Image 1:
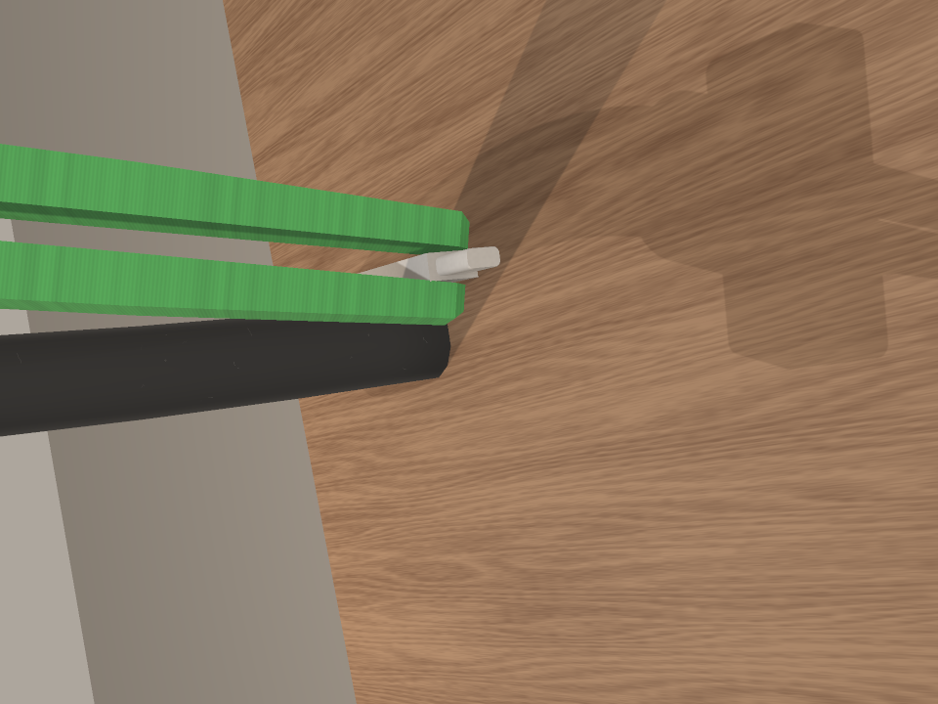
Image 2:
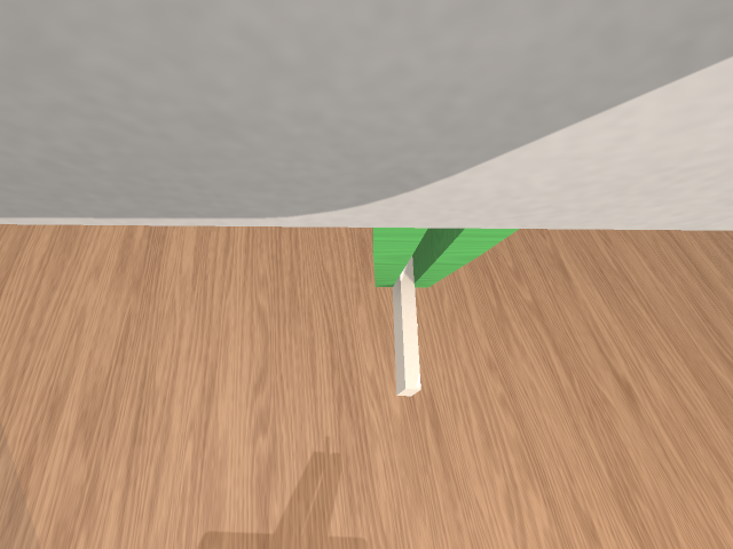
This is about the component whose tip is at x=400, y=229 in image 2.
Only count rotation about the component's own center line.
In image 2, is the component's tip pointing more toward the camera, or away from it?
Away
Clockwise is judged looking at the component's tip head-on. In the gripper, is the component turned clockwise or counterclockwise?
Counterclockwise
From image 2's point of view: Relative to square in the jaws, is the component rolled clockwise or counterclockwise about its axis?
Clockwise
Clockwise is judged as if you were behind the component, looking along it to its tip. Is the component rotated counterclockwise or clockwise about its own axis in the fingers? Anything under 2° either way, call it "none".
Clockwise
